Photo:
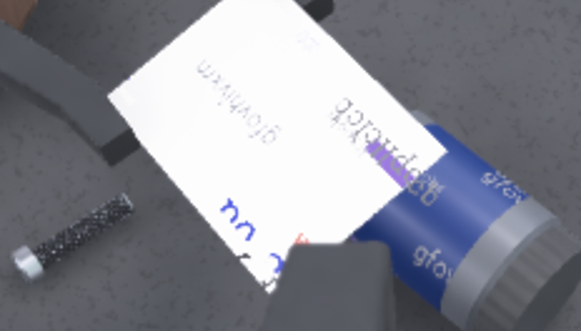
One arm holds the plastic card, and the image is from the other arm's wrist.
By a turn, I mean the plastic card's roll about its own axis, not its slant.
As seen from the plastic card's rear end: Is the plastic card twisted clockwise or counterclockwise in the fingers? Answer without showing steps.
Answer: Clockwise

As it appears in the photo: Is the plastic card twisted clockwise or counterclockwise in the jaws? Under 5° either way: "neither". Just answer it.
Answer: Counterclockwise
